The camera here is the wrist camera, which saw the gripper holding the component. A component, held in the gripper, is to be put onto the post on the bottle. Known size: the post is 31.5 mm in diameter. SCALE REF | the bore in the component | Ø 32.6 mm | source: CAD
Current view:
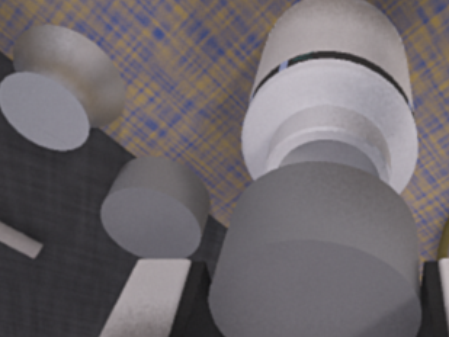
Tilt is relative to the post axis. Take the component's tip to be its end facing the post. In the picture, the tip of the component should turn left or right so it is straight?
left

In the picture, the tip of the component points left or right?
right

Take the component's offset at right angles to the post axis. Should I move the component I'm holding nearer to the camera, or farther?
I should move it farther.
